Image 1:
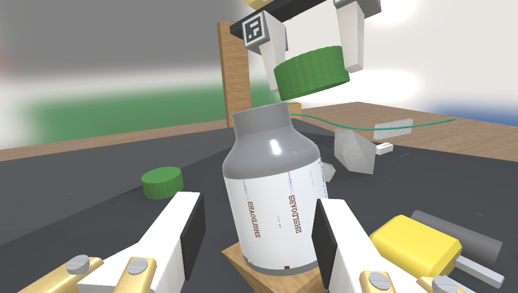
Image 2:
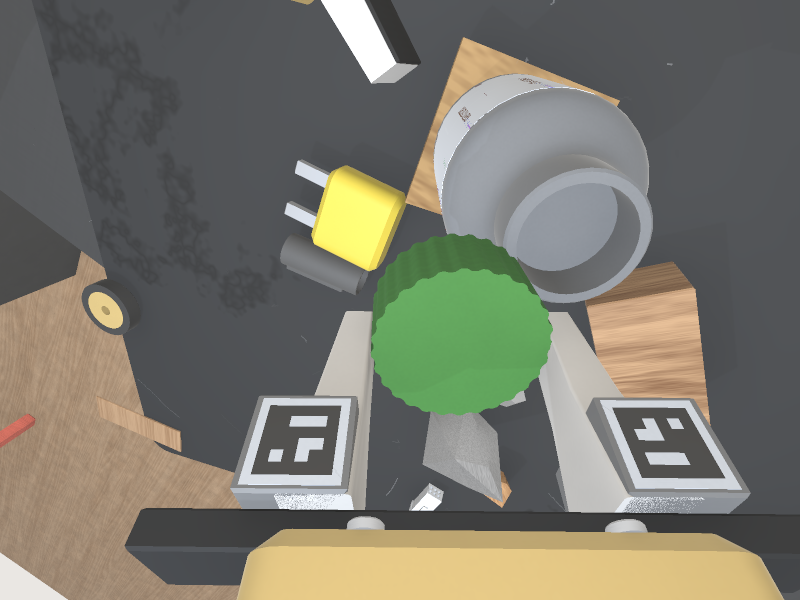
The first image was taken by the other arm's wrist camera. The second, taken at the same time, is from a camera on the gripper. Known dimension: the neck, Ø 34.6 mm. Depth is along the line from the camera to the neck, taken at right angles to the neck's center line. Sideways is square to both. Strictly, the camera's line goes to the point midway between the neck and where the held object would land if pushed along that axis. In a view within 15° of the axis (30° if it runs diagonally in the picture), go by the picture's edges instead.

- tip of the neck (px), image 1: (258, 108)
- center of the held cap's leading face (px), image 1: (314, 91)
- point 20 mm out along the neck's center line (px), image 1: (251, 74)
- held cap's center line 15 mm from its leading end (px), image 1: (308, 65)
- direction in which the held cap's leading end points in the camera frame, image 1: [0.26, 0.96, 0.11]
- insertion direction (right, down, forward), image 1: [0.21, 0.97, 0.13]
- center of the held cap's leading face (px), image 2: (450, 306)
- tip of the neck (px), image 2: (577, 242)
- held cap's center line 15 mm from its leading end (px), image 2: (459, 341)
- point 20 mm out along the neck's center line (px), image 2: (611, 284)
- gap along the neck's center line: 2.3 mm
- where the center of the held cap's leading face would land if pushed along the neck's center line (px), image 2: (450, 301)
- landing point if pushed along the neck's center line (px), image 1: (314, 95)
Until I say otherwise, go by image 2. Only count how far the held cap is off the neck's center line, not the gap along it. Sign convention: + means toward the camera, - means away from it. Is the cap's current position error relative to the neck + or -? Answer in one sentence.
The error is -.
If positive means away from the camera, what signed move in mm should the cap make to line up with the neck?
-1.7 mm
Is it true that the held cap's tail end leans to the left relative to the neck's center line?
no
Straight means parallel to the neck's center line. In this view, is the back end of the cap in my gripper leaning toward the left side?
No
